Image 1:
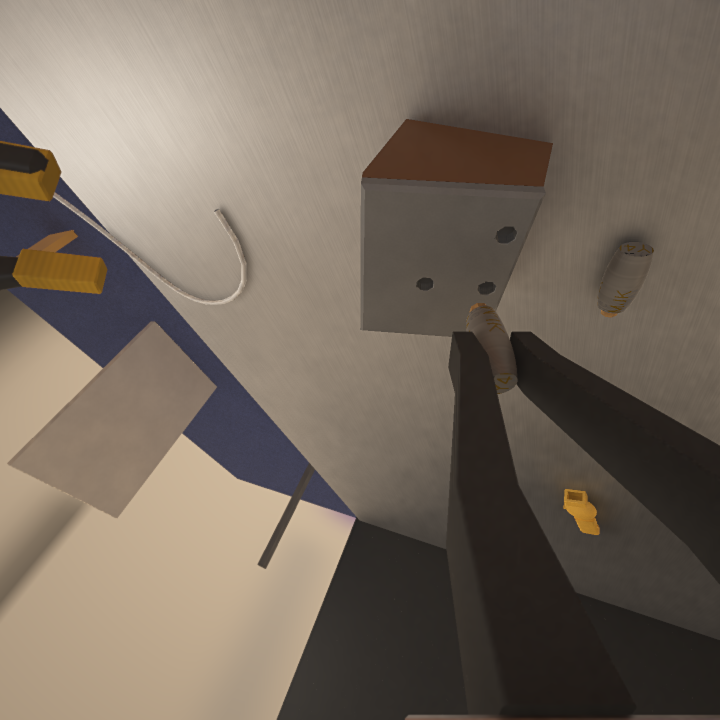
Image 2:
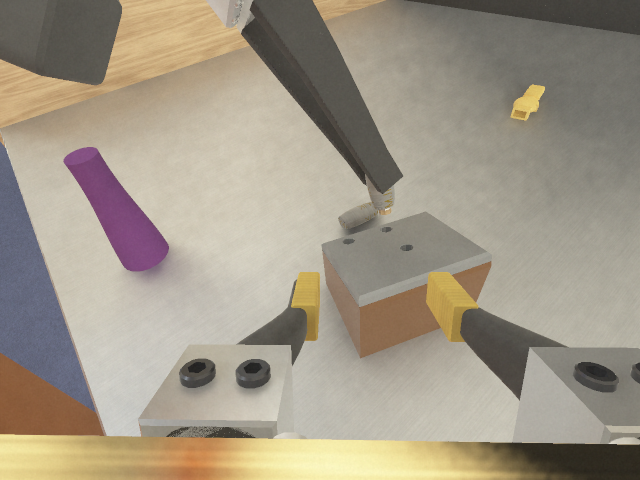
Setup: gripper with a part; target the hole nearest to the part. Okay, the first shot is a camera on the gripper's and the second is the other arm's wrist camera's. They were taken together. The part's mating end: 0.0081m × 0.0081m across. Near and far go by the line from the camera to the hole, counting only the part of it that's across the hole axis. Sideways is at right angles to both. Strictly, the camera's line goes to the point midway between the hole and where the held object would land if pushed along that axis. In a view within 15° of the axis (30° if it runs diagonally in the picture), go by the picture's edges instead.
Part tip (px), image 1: (478, 309)
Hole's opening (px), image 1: (486, 288)
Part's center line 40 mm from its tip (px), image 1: (498, 377)
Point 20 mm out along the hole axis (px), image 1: (491, 317)
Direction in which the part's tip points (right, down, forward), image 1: [0.00, -0.78, 0.63]
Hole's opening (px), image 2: (386, 229)
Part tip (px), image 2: (385, 212)
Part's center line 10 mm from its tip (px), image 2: (383, 199)
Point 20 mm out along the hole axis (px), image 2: (383, 205)
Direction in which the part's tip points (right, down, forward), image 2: [0.24, 0.88, 0.41]
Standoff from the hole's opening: 16.9 mm
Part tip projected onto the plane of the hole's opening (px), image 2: (387, 233)
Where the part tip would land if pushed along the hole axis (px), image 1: (475, 284)
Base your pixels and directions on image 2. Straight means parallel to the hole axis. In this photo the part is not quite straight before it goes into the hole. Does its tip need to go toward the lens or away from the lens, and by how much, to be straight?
Away from the lens, 4°
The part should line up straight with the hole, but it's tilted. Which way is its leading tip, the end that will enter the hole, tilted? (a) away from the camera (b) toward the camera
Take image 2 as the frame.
b
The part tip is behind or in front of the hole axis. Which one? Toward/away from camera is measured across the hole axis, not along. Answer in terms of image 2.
In front
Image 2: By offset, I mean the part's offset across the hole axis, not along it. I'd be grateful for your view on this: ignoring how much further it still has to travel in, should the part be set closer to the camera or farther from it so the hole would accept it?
farther
